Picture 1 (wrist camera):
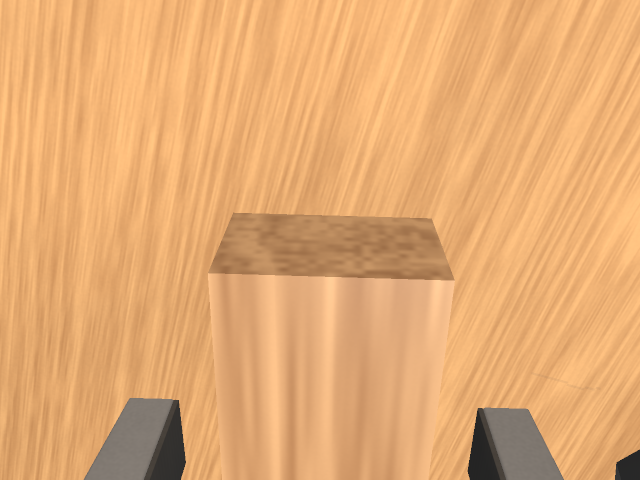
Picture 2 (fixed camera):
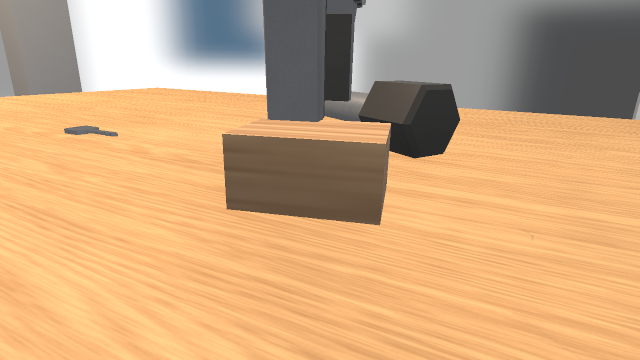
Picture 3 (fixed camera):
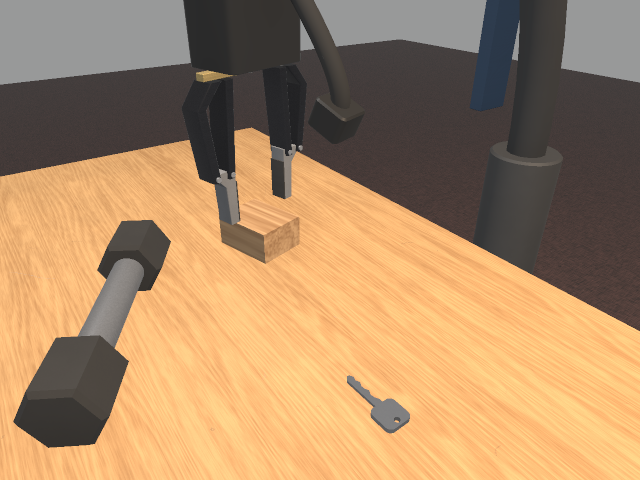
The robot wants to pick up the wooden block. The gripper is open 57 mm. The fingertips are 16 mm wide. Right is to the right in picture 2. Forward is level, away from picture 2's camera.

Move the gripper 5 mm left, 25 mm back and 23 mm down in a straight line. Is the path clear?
No.
